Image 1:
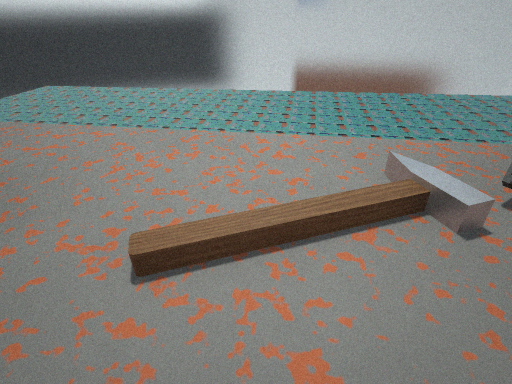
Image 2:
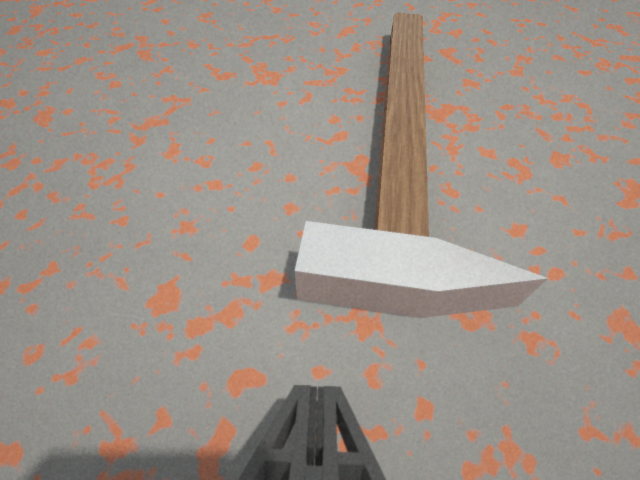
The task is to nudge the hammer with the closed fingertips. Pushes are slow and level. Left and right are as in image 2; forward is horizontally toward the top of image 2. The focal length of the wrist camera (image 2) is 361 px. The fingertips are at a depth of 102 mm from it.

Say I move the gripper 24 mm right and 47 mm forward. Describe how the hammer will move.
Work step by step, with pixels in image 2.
The push goes from (317, 394) to (383, 255).
In image 2, it goes mostly up.
The center of mass is at (393, 242). Projected to the push's height, it's at (396, 234).
The push's line passes through the center of mass.
Pushing up, through the center of mass, slides it with almost no turn.
Answer: It slides along with almost no turn.
